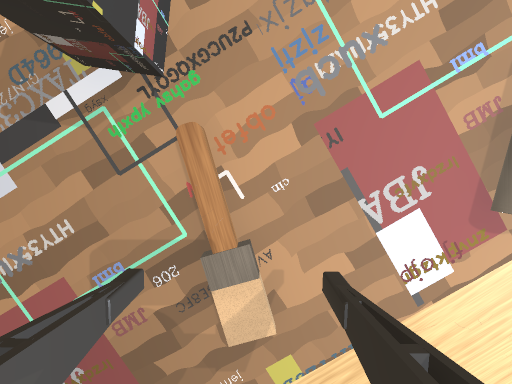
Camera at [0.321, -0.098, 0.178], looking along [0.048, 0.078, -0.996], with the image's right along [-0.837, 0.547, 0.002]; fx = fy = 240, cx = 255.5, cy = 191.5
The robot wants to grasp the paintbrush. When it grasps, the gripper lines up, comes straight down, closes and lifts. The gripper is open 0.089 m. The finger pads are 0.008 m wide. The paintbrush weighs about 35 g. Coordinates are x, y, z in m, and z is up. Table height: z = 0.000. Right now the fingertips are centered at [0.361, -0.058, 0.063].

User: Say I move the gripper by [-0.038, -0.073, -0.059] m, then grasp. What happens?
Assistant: It's held firmly, and lifts cleanly.

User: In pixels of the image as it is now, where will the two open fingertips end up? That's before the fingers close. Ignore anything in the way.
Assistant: [166, 130] and [290, 133]

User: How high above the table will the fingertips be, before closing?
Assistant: 0.004 m

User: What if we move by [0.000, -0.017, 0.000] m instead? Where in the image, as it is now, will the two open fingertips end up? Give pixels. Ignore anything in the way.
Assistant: [123, 250] and [304, 253]
